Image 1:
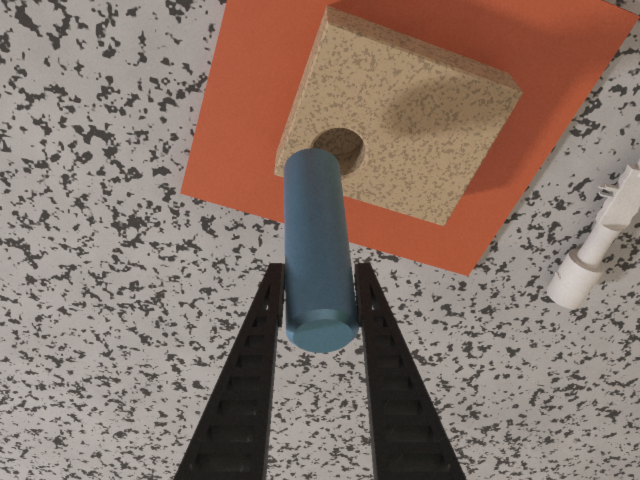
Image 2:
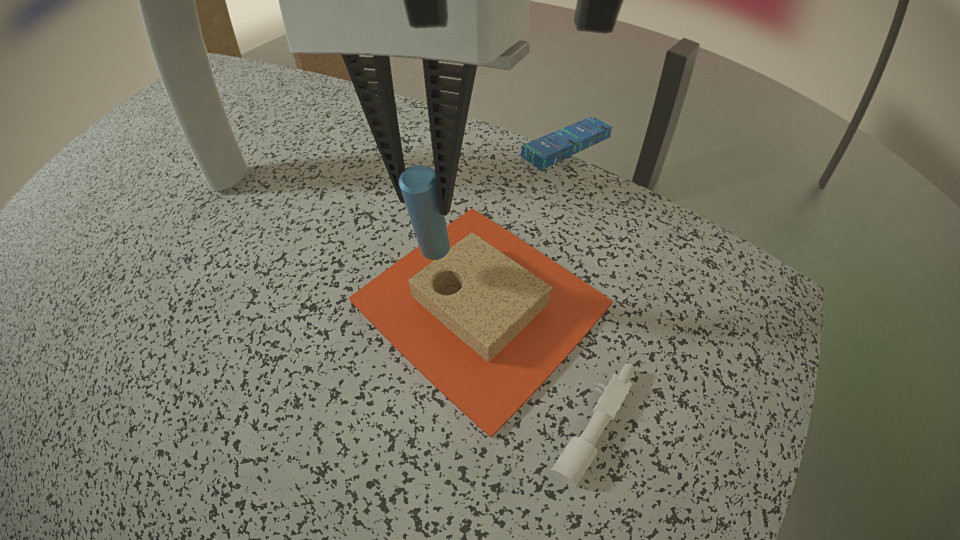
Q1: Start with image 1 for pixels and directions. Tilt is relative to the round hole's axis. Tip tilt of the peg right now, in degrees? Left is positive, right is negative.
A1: +2.8°

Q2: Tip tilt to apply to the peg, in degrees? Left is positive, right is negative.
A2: -2.8°

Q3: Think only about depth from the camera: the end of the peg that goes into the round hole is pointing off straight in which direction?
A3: Toward the camera

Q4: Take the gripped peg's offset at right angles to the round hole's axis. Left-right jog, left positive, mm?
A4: -11 mm

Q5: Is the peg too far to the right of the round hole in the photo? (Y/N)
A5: N

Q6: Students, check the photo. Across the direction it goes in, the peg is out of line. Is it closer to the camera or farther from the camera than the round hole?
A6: Closer

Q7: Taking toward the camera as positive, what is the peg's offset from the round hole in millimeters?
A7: 7 mm

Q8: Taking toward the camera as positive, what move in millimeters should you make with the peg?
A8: -7 mm
